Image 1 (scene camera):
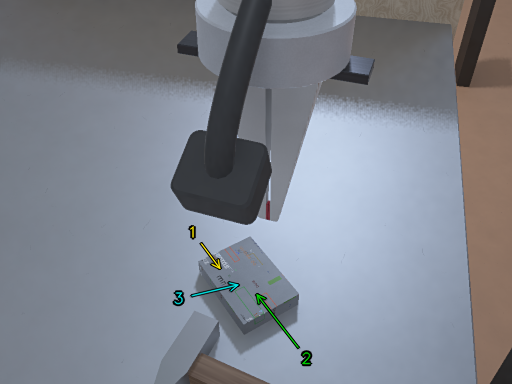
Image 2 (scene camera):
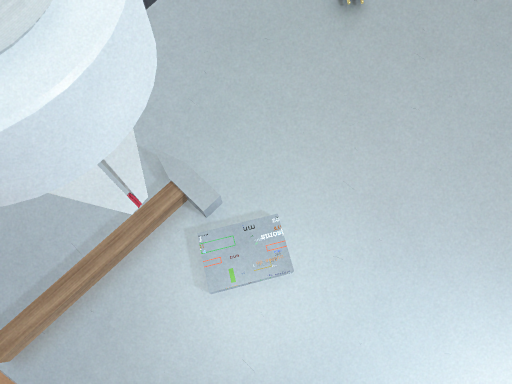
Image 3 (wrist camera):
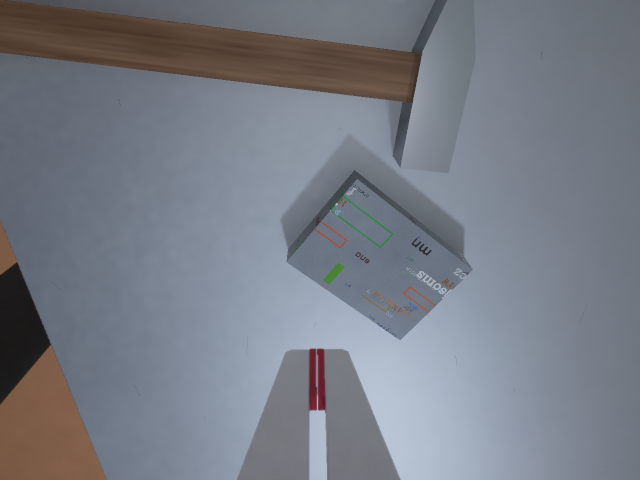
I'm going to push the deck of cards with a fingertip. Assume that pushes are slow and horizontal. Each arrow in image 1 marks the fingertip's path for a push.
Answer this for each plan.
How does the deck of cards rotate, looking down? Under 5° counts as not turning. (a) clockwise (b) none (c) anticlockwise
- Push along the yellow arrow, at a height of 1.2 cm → c
